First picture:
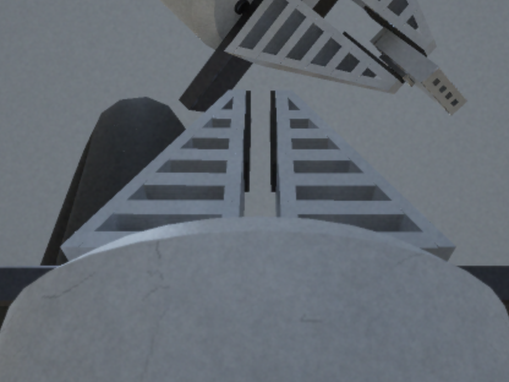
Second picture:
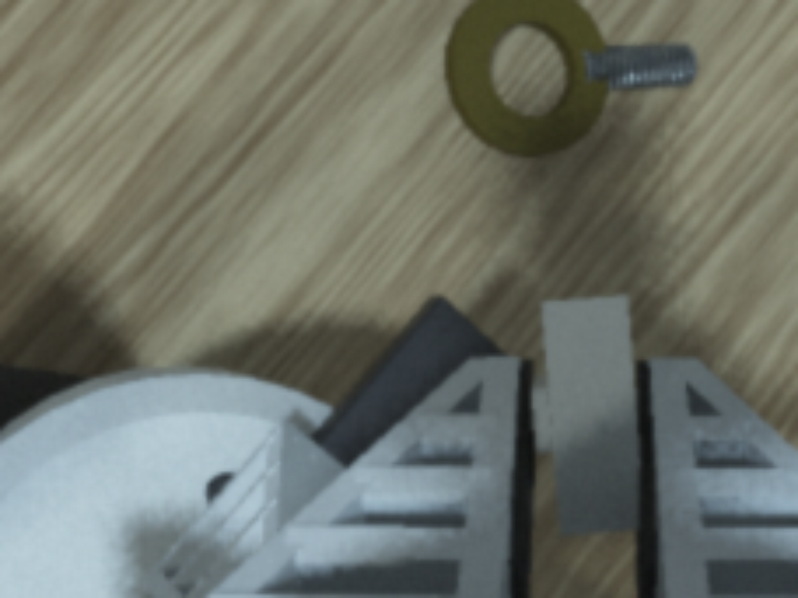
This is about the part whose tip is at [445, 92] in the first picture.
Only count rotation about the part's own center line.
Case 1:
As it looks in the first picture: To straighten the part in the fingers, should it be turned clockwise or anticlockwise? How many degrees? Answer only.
Anticlockwise, 5°
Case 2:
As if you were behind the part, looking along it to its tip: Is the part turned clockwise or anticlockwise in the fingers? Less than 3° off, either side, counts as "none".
Anticlockwise
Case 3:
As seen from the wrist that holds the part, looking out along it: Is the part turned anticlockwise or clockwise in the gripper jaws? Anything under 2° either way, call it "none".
Anticlockwise
